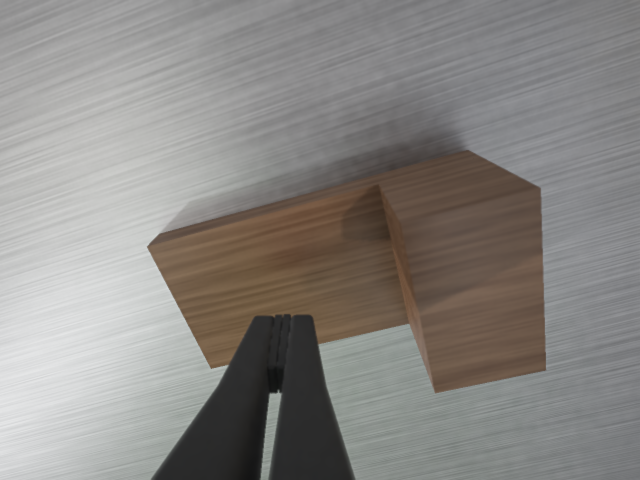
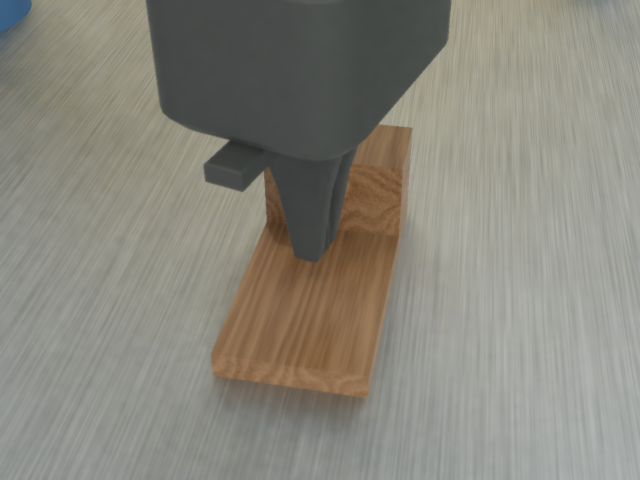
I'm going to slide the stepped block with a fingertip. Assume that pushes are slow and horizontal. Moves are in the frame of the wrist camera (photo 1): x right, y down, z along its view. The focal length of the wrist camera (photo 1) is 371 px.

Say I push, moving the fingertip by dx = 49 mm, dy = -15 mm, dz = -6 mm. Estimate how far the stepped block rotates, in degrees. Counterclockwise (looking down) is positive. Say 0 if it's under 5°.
0

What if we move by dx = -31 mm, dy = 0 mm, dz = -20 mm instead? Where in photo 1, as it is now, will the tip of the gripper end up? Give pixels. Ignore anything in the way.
[135, 347]

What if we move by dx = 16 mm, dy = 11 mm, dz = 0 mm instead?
[341, 364]

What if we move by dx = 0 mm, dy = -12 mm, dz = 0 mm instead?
[283, 281]

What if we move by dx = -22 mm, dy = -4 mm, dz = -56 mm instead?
[62, 395]

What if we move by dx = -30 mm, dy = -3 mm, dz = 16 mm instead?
[195, 305]

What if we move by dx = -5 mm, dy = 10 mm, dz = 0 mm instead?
[265, 362]
